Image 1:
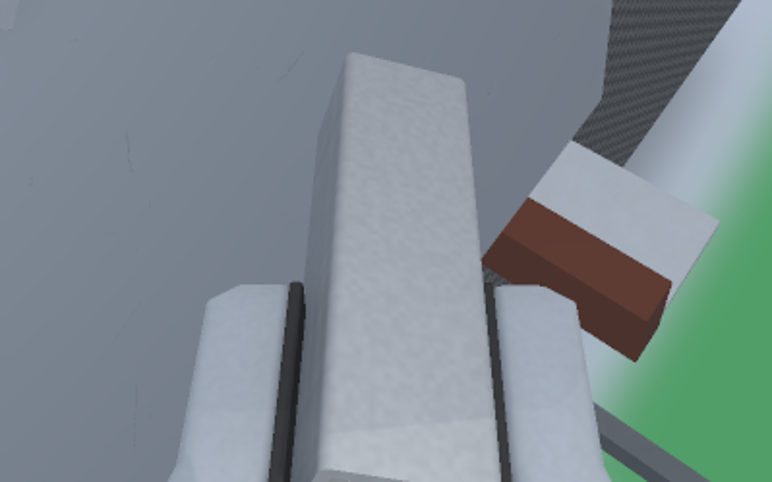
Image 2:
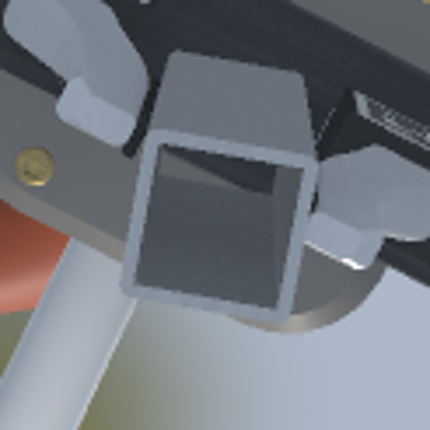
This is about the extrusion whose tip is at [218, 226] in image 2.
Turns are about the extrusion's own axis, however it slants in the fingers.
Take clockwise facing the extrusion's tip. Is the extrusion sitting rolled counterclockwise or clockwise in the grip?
counterclockwise
